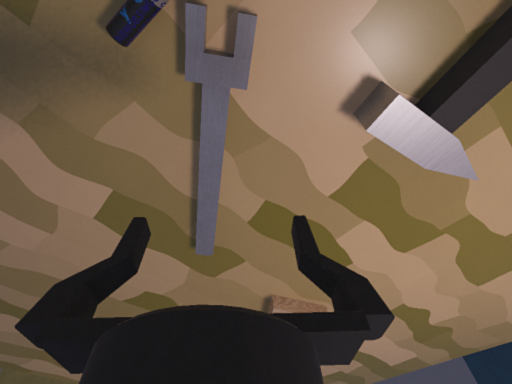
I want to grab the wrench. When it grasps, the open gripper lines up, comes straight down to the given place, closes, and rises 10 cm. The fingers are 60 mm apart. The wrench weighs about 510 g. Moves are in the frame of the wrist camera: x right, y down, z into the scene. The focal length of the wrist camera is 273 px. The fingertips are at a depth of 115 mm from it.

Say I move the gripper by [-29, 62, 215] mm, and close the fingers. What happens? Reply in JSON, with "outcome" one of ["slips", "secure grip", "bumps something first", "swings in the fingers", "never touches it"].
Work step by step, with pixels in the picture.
Open fingertips: [194, 255] and [244, 254]
Their height above the table: 4 mm
Way in: clear.
Between the pads: nothing. They close 4 mm to the side of it.
Answer: {"outcome": "never touches it"}

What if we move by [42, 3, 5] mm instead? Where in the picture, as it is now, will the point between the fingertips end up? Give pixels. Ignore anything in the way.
[317, 230]

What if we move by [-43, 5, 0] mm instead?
[119, 236]

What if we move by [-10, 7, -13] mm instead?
[190, 247]

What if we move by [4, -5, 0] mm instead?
[231, 212]
